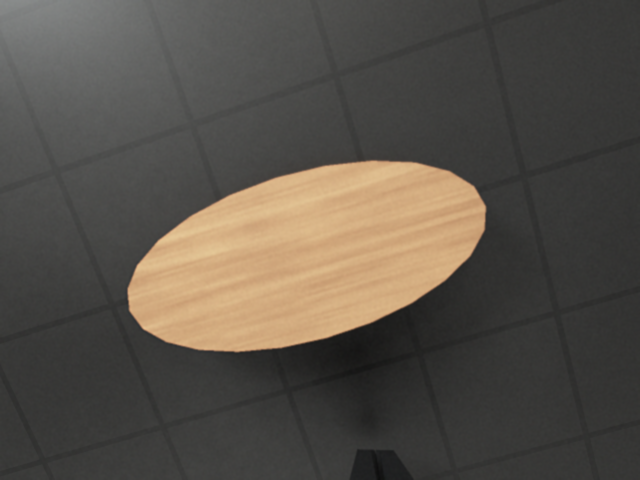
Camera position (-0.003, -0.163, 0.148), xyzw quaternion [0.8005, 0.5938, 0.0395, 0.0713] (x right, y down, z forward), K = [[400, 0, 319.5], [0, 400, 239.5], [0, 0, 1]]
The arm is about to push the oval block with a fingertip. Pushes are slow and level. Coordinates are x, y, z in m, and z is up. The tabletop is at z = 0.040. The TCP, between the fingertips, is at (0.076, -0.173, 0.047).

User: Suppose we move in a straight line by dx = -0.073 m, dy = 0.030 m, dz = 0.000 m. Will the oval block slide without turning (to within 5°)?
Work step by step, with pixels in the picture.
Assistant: The push goes from (374, 458) to (411, 176).
In the picture, it goes mostly up.
The center of mass is at (303, 254).
The push's line passes right of the center of mass.
Pushing up, right of the center of mass, turns it counterclockwise.
Answer: No.

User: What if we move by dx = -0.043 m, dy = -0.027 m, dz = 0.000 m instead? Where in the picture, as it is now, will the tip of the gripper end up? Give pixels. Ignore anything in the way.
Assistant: (234, 345)

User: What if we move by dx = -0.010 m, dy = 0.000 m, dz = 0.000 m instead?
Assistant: (364, 427)
